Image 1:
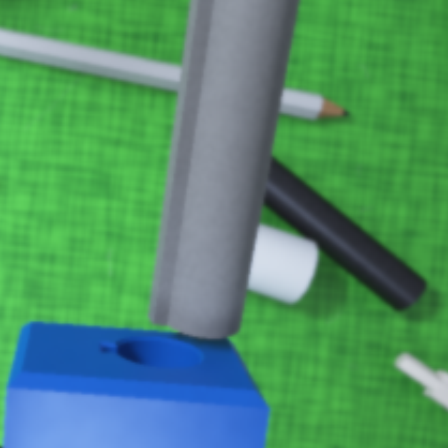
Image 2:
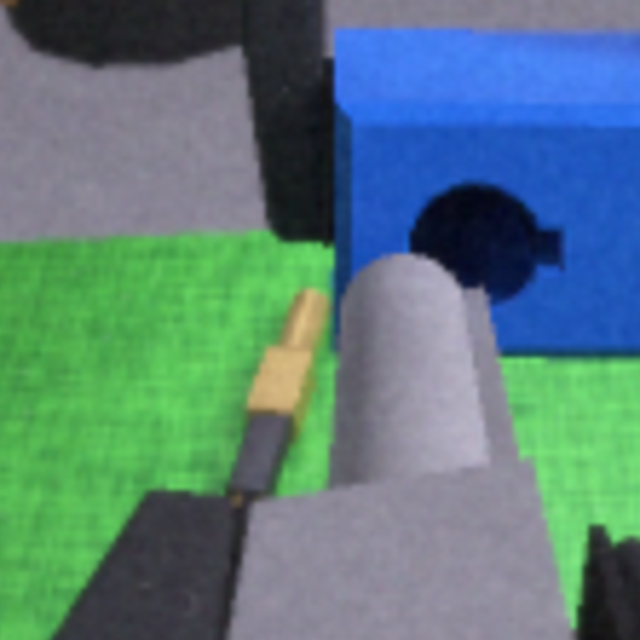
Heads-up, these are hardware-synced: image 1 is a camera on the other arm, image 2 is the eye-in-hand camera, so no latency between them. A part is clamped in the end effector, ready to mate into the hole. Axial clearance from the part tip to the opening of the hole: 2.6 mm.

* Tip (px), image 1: (200, 321)
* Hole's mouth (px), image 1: (158, 351)
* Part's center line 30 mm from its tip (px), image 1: (241, 67)
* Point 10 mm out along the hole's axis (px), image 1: (166, 268)
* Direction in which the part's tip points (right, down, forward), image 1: [-0.07, 0.94, 0.35]
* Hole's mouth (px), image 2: (473, 249)
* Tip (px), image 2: (403, 316)
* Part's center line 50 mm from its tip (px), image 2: (414, 556)
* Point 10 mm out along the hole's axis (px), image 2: (482, 293)
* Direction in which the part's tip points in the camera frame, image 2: [0.07, -0.12, 0.99]
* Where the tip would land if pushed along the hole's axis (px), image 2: (402, 305)
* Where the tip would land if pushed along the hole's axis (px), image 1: (198, 341)
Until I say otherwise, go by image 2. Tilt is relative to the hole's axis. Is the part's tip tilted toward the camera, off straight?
No.
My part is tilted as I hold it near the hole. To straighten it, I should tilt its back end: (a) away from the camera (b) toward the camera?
a
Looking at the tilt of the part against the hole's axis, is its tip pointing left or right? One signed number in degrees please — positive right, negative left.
0
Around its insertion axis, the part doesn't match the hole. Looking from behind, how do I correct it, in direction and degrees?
Clockwise by 11°
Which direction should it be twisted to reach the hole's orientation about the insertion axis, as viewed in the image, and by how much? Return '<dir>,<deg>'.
clockwise,11
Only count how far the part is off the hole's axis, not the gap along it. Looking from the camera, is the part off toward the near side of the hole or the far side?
Far side
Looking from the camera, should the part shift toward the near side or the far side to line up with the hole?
Near side
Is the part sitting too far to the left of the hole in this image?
Yes
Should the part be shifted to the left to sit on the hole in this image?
No
